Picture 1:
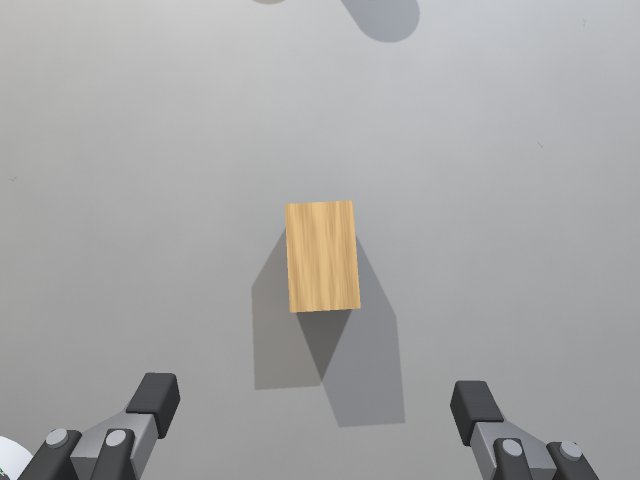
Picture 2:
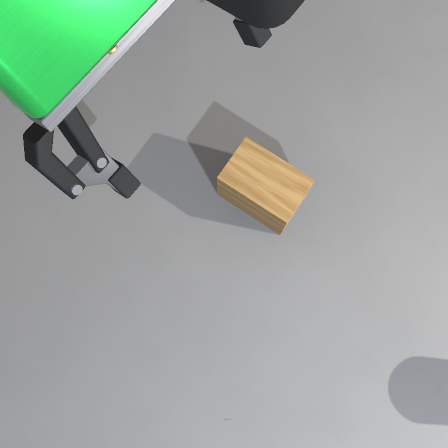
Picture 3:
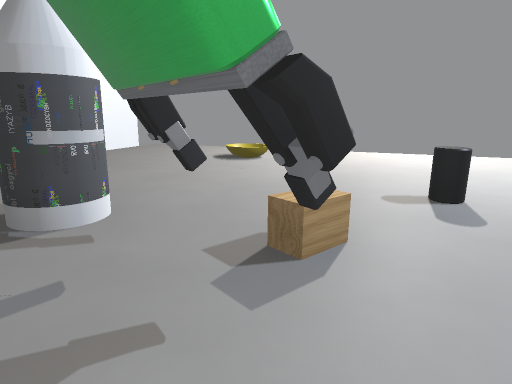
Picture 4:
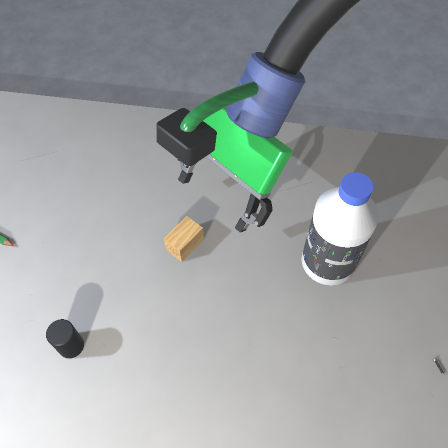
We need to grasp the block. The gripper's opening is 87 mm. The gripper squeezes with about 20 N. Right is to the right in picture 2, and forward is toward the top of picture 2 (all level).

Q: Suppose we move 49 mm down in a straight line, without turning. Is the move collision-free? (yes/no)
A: no
